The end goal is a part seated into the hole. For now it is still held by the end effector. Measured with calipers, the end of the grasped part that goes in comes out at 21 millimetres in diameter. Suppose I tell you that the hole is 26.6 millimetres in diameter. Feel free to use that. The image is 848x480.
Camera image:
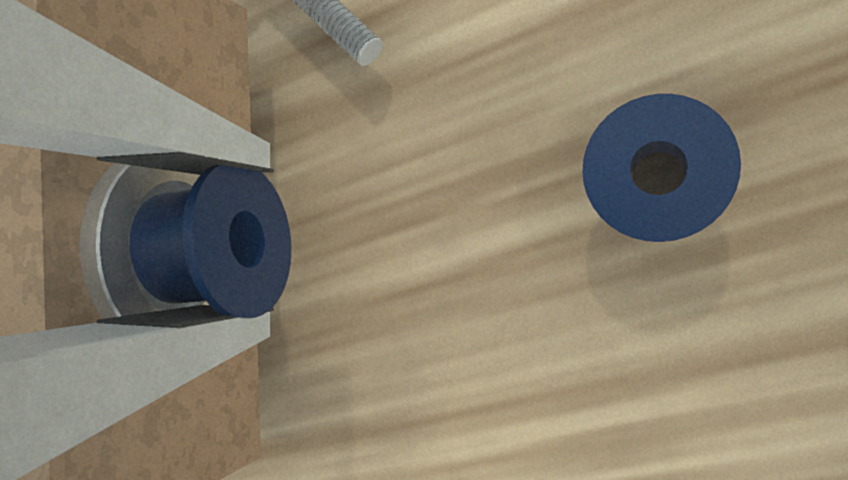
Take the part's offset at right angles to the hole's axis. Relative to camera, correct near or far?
Far
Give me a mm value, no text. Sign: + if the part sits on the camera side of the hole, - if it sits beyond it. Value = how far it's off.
5
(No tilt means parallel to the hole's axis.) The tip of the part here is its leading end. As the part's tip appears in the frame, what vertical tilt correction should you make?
Tip tilted up
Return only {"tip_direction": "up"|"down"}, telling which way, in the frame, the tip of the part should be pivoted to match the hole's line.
{"tip_direction": "up"}
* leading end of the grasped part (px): (173, 248)
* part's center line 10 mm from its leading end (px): (216, 243)
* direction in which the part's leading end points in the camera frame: [-0.93, 0.10, 0.35]
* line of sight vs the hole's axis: 48°
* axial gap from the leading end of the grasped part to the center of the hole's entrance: 0.3 cm
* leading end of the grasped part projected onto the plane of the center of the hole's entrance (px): (160, 248)
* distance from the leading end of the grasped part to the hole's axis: 0.5 cm
